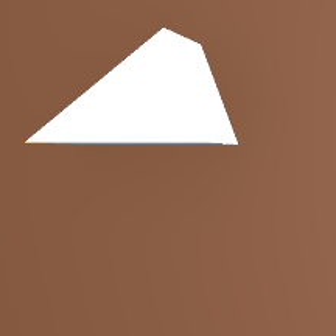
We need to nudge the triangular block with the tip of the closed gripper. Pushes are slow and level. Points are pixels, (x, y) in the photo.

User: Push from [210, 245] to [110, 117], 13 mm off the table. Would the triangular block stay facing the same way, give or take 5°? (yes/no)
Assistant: no
